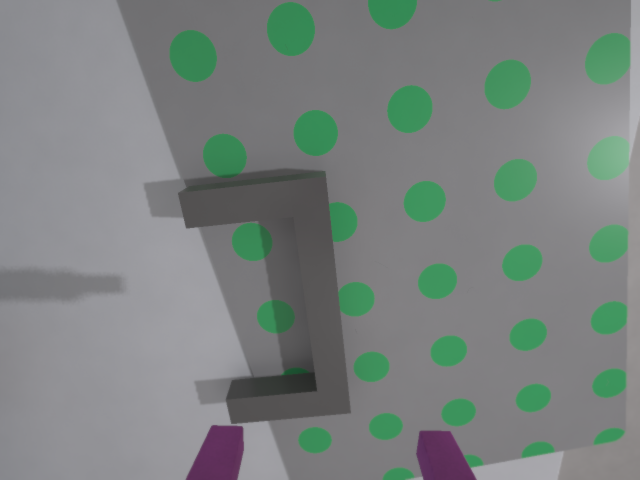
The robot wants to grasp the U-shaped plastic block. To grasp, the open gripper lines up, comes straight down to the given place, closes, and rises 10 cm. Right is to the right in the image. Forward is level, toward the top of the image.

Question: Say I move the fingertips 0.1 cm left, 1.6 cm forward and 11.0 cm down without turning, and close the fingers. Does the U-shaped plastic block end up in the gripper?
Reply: Yes.

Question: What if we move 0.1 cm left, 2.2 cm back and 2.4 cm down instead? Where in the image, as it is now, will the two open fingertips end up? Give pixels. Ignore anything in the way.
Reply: (256, 432) and (396, 435)
